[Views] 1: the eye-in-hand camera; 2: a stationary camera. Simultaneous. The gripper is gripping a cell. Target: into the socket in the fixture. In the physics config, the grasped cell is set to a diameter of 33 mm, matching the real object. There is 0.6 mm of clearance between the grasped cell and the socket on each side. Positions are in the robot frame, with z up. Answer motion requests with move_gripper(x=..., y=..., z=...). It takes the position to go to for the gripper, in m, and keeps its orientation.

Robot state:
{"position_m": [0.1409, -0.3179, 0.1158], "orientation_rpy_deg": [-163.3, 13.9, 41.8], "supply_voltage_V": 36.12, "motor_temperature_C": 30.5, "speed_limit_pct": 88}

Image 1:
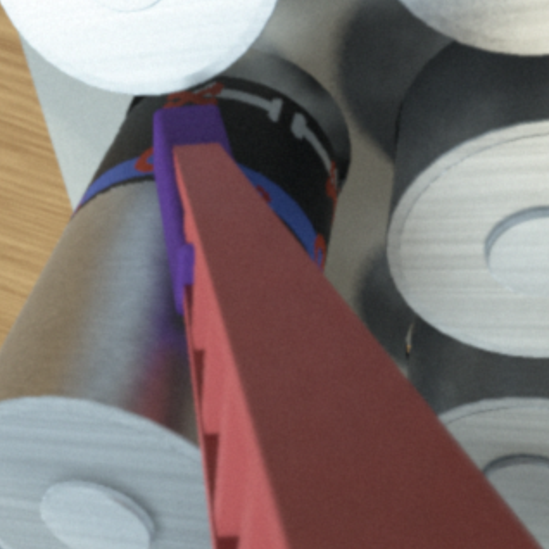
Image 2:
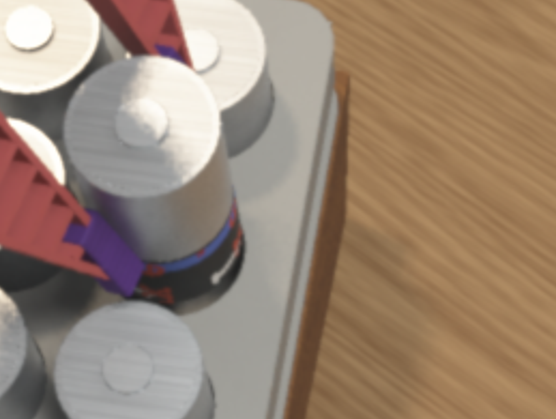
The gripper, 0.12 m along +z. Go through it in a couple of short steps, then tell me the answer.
Now at [0.1409, -0.3179, 0.1158]
Move by [0.0000, 0.0000, 0.1200]
x: 0.1409 + 0.0000 = 0.1409
y: -0.3179 + 0.0000 = -0.3179
z: 0.1158 + 0.1200 = 0.2358
Answer: move_gripper(x=0.1409, y=-0.3179, z=0.2358)
